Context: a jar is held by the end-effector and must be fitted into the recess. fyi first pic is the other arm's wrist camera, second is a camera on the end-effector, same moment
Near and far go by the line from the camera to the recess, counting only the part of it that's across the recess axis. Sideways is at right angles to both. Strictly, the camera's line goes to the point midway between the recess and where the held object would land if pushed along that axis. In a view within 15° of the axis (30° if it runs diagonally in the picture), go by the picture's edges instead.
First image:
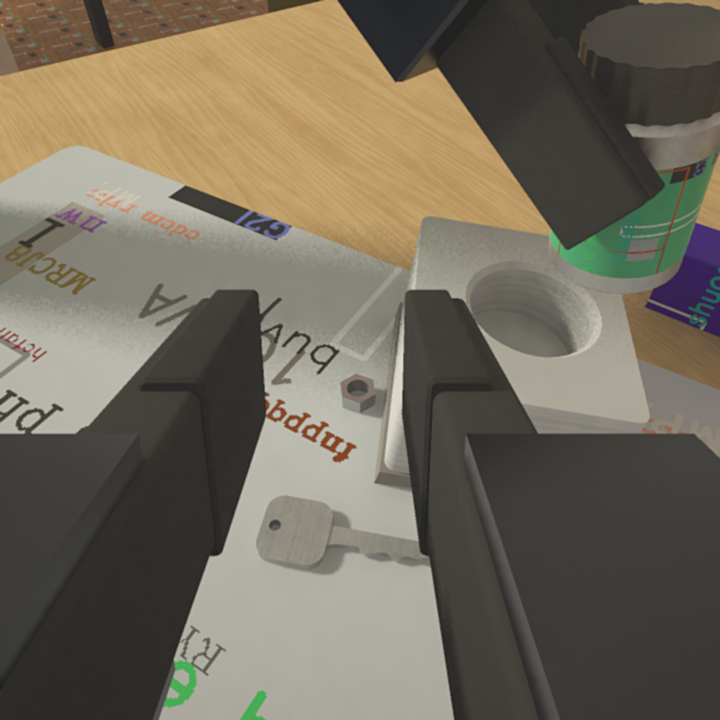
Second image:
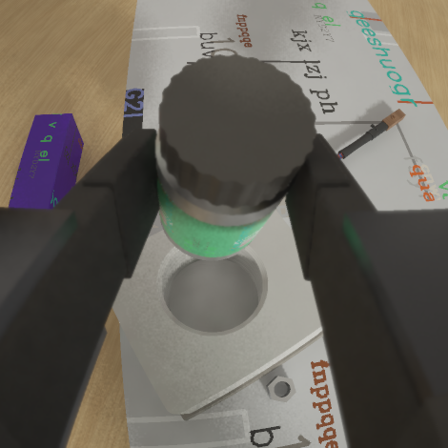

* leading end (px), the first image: [611, 256]
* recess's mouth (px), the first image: [533, 306]
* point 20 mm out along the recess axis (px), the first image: [554, 259]
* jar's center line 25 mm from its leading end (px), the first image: [630, 179]
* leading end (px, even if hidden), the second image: [209, 213]
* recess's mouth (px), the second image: [212, 281]
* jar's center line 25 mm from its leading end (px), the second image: [218, 183]
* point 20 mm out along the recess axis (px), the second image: [210, 262]
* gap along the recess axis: 29.6 mm
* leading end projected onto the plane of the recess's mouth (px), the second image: [211, 249]
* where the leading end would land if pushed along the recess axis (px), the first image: [573, 328]

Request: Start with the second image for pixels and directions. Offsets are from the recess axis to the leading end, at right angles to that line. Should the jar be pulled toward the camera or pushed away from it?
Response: pulled

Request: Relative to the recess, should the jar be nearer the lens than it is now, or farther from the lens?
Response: Nearer

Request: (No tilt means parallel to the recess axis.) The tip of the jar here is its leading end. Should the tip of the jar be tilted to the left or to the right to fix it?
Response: The tip should be tilted to the right.

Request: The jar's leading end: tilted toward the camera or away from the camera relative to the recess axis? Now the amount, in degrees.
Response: 11 degrees away

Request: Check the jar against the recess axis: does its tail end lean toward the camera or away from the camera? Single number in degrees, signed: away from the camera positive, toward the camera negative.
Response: -11
